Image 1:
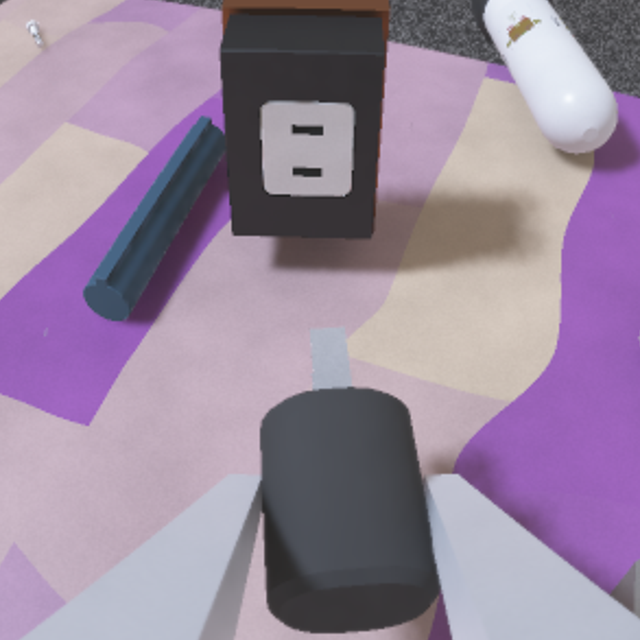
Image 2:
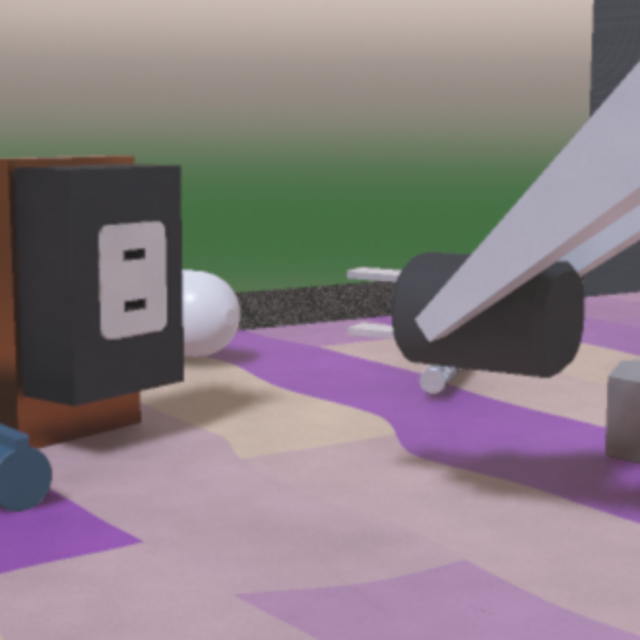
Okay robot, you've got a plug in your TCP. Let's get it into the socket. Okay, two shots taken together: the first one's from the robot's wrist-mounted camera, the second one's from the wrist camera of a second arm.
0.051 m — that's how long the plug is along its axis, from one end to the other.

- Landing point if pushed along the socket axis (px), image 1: (331, 152)

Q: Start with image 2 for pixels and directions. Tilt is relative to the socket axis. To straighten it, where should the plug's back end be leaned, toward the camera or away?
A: It should be leaned toward the camera.

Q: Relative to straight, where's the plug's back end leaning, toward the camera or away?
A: It's leaning away from the camera.

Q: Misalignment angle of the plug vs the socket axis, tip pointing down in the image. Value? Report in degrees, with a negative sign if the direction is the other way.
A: 1

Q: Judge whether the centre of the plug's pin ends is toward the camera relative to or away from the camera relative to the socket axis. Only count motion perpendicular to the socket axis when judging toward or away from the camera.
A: Away

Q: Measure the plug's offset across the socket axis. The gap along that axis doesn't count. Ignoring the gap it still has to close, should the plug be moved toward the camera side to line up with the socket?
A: Yes
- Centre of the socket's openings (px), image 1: (307, 151)
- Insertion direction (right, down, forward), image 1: [0.00, -0.63, 0.78]
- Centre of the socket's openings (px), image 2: (134, 279)
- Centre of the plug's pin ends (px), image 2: (353, 300)
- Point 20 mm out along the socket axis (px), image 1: (304, 202)
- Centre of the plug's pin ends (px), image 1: (327, 351)
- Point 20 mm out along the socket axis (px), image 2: (193, 286)
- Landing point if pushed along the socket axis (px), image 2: (152, 278)
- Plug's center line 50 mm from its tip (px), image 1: (355, 605)
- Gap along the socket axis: 64 mm

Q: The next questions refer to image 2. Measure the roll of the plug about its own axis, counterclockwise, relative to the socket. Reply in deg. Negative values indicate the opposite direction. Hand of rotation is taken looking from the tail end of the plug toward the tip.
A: 2

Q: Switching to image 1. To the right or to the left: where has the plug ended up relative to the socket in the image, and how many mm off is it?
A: To the right, 6 mm
